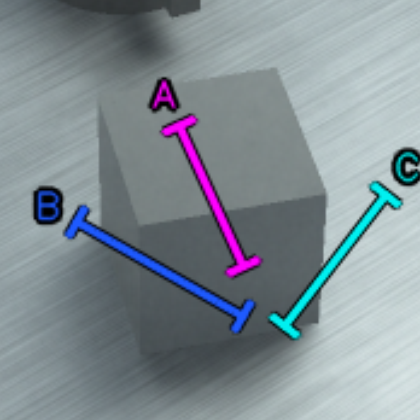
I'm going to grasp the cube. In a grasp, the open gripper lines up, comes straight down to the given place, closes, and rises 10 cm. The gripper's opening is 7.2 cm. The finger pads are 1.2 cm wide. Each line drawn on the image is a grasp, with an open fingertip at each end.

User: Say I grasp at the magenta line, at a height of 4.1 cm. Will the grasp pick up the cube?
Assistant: Yes.
